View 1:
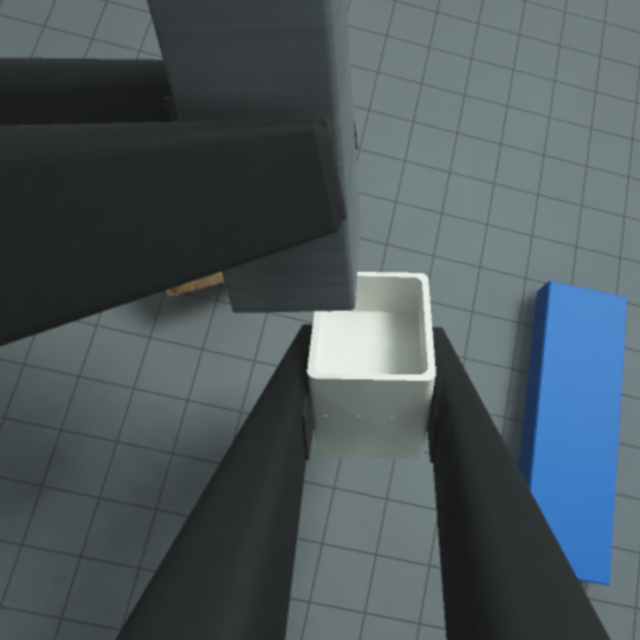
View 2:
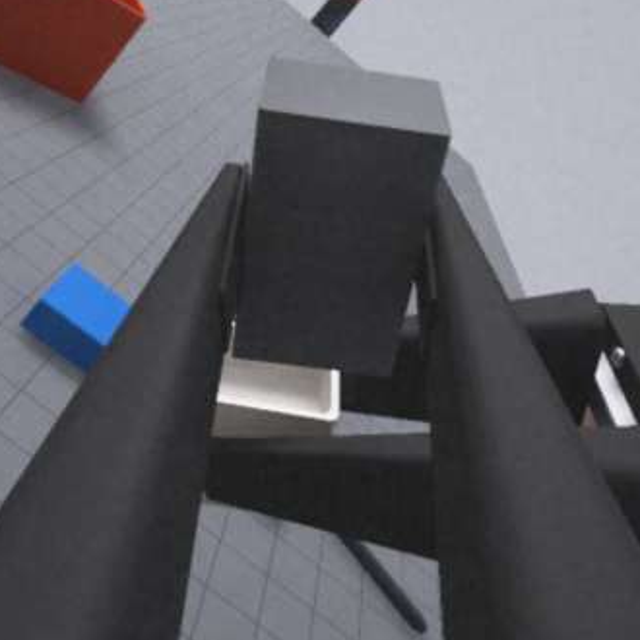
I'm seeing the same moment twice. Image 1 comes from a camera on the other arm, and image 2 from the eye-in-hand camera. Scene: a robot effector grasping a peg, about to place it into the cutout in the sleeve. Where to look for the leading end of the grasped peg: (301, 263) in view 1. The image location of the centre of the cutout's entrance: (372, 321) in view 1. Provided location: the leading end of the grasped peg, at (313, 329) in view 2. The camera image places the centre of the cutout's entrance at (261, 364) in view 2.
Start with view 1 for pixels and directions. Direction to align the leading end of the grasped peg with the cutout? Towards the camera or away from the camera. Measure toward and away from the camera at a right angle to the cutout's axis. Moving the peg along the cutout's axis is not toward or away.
Away
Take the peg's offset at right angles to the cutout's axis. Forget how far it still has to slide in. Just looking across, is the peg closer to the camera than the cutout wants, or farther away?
closer
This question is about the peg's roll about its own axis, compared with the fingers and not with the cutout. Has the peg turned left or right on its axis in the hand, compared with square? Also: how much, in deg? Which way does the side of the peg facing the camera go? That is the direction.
0 degrees
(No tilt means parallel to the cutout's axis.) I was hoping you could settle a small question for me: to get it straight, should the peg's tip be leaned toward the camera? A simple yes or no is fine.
No
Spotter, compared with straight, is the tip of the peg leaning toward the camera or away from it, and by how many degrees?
Toward the camera, 4°
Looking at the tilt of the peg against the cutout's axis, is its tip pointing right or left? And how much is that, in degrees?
3 degrees right
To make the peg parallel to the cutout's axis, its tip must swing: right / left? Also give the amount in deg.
3 degrees left
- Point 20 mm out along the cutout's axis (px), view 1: (373, 254)
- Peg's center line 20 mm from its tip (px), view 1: (287, 169)
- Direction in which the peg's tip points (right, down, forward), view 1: [0.04, 0.71, 0.70]
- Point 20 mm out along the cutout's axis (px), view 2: (276, 295)
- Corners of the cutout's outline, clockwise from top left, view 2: (197, 319), (332, 343), (331, 415), (179, 389)
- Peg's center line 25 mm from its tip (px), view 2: (331, 228)
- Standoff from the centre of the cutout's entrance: 24 mm
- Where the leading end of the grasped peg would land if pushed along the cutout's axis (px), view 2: (291, 414)
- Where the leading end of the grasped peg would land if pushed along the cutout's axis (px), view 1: (309, 343)
